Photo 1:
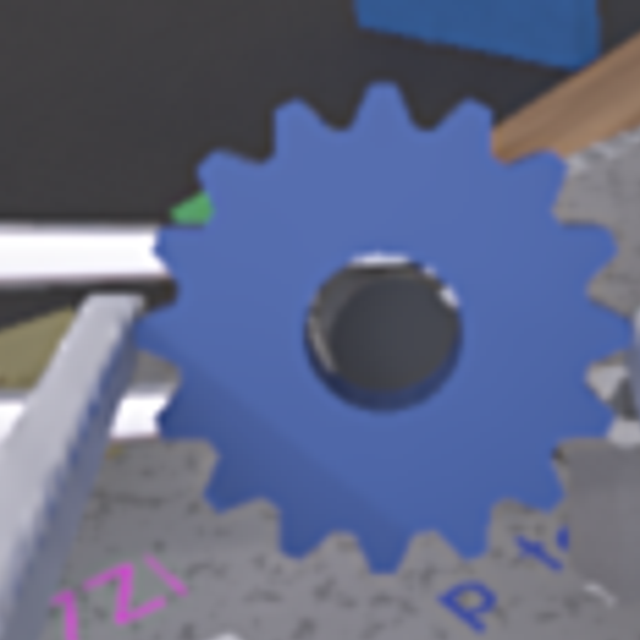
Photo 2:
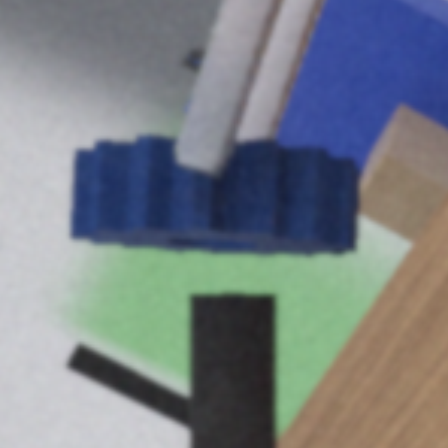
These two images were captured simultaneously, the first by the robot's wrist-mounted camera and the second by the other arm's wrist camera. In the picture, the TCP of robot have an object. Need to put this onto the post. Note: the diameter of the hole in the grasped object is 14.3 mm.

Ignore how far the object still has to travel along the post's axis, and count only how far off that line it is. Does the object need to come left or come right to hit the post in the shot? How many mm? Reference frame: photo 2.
Right, 3.2 mm
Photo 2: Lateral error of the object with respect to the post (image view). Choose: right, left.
Left
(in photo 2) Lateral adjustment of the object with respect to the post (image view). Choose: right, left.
Right
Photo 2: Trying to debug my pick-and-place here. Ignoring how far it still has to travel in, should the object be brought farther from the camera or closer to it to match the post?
Farther
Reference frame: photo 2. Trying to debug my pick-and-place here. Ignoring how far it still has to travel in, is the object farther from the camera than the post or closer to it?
Closer
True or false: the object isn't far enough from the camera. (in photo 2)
True
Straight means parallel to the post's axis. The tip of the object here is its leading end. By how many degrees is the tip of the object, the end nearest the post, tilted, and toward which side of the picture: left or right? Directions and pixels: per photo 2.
3° to the left
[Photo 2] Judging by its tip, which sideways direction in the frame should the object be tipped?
Right
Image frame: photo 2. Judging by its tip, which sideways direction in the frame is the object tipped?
Left
